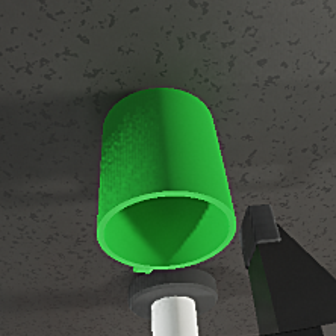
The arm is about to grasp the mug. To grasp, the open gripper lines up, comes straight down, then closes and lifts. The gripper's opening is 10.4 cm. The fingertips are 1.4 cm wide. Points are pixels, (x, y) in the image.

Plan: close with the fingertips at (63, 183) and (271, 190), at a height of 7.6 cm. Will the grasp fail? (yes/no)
yes
